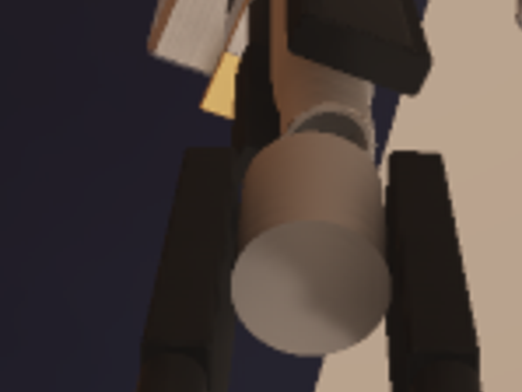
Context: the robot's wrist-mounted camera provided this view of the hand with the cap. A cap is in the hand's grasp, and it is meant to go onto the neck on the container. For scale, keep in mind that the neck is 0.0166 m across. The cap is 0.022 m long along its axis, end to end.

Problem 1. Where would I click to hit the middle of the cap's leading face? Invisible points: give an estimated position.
[312, 192]
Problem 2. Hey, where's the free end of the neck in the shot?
[328, 146]
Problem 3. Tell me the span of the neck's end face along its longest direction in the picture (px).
95 px
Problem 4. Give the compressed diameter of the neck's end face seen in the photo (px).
83 px
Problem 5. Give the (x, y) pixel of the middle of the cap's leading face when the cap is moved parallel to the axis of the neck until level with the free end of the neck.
[310, 151]
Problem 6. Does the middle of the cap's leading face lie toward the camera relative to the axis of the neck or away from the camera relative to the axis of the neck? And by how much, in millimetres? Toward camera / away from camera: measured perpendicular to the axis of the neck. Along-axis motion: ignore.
Away, 0.5 mm
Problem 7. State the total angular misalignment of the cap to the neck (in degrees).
3°
